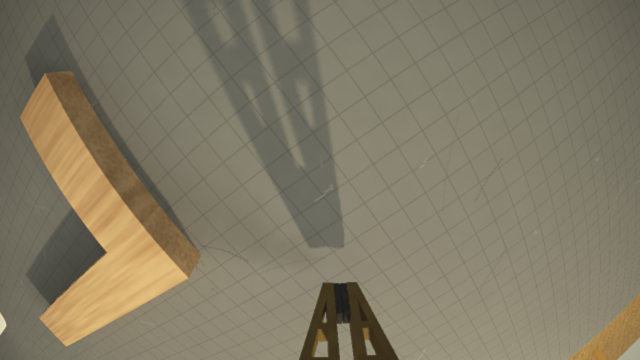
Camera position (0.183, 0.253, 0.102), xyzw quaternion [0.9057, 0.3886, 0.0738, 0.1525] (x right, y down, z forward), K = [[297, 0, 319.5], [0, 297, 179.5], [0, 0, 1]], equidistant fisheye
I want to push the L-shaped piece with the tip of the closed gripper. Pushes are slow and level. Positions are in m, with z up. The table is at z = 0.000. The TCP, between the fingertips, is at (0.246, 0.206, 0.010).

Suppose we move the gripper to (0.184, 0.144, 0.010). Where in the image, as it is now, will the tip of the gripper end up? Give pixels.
(137, 271)

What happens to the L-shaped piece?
It slides, and turns counterclockwise by about 10° (seen from above).
